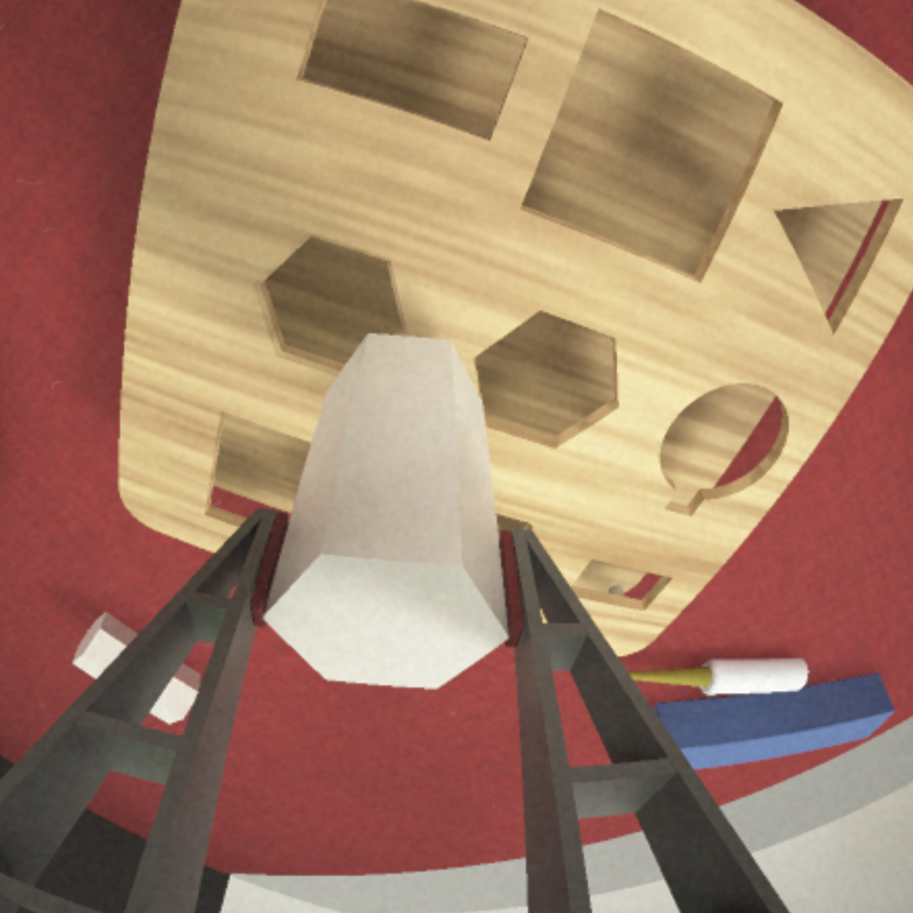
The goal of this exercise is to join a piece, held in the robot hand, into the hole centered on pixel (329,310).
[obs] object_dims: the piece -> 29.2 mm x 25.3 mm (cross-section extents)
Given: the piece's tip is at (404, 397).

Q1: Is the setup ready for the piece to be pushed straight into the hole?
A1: Not yet. Swing the piece's back end 3° left, pivoting on its tip. Roll it 14° clockwise, as seen from its back end. Move the piece 19 mm left and 7 mm closer to the camera. Then push it straight in.

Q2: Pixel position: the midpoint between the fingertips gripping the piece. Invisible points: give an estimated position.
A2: (393, 533)

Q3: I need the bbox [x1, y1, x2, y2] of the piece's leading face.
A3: [331, 334, 478, 454]

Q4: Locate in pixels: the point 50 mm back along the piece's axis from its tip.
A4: (386, 615)

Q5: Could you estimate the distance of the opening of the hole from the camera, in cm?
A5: 11.6 cm

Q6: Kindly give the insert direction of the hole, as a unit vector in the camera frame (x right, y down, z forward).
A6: [0.10, -0.46, 0.88]

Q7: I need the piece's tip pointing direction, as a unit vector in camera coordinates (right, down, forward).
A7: [0.04, -0.45, 0.89]

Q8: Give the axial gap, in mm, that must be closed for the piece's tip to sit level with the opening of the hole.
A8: 10 mm

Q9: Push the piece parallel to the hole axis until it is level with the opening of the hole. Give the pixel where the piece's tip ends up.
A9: (409, 372)
